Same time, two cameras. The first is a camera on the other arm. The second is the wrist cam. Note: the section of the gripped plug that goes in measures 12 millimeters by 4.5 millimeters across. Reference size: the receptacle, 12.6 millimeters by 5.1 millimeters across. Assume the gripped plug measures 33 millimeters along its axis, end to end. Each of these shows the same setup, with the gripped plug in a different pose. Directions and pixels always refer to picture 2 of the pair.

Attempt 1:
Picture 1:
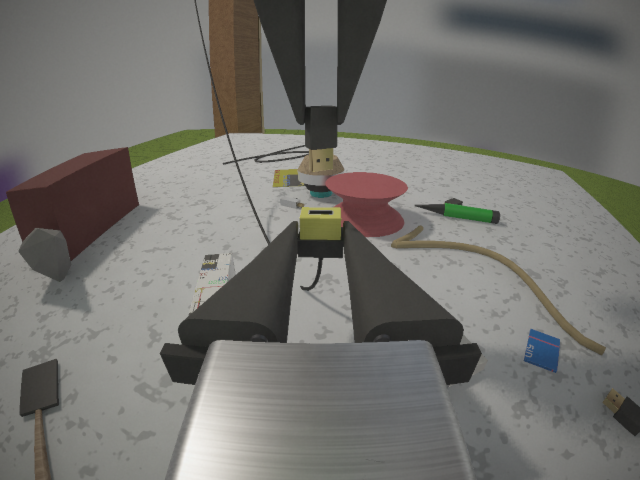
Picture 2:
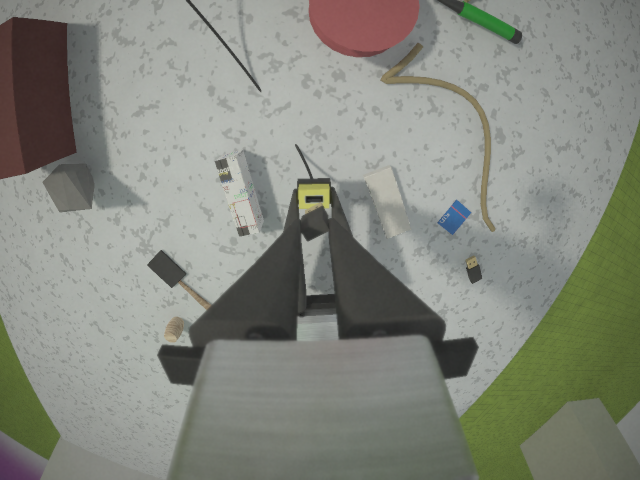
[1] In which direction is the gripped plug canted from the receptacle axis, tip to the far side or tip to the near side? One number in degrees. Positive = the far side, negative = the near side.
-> 0

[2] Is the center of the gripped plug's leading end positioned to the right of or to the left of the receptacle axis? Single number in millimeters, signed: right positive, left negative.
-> 0
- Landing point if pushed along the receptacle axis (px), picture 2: (314, 196)
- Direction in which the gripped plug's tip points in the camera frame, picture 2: [-0.03, -0.45, 0.89]

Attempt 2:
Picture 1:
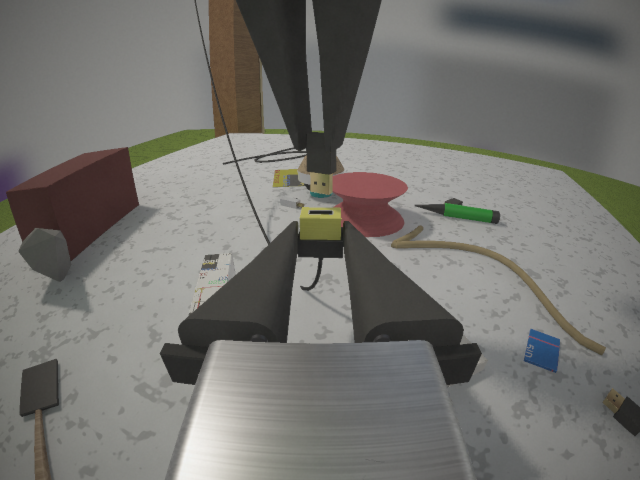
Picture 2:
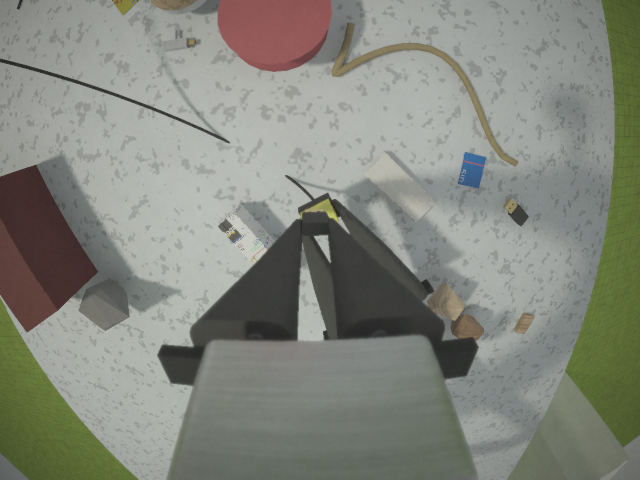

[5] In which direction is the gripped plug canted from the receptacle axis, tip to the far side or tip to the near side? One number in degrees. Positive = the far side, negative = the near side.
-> 2

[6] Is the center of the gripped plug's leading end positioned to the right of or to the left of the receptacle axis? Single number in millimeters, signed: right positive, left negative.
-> -3
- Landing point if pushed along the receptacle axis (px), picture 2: (313, 208)
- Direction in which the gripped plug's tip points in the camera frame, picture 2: [-0.04, -0.35, 0.93]
